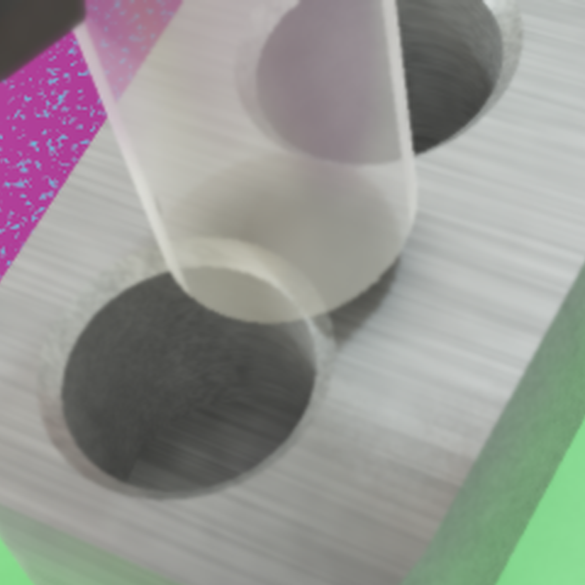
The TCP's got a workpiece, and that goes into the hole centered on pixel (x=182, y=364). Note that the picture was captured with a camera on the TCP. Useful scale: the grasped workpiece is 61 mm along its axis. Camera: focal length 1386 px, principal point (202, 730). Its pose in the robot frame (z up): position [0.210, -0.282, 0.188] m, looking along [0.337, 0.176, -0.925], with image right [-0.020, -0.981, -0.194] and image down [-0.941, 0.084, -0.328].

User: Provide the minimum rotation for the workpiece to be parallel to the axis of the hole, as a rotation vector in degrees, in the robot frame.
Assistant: [2, 2, 0]

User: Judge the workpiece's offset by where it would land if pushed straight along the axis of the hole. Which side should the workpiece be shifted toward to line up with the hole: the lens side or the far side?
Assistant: the lens side

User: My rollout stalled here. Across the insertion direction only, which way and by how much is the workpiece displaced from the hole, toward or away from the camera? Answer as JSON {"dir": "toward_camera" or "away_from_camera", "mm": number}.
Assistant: {"dir": "away_from_camera", "mm": 10.9}

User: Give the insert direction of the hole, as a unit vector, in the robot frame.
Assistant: [0.00, 0.00, -1.00]
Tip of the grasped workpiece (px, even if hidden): (287, 216)
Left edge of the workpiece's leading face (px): (177, 253)
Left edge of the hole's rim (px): (57, 402)
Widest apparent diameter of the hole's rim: 265 px
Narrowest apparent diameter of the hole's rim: 219 px
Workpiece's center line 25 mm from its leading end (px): (238, 21)
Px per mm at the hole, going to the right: 10.0
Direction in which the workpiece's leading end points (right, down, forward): [0.22, 0.30, 0.93]
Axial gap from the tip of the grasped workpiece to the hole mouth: 3.2 mm
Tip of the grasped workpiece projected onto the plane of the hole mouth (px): (292, 237)
